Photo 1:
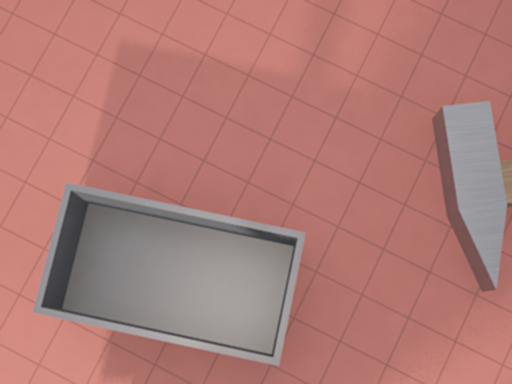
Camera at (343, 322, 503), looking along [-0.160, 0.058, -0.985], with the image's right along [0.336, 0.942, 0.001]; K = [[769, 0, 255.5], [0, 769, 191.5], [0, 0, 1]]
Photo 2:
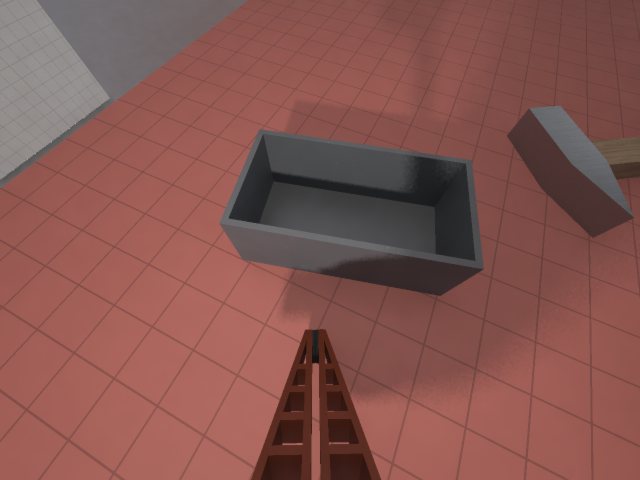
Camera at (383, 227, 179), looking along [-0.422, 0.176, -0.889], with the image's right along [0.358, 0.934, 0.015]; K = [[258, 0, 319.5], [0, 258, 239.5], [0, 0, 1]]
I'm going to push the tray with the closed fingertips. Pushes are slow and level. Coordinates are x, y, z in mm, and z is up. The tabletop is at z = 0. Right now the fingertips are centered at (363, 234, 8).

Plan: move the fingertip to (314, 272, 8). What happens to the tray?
It slides along with almost no turn.

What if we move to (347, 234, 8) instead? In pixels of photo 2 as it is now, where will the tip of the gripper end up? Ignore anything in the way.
(306, 311)
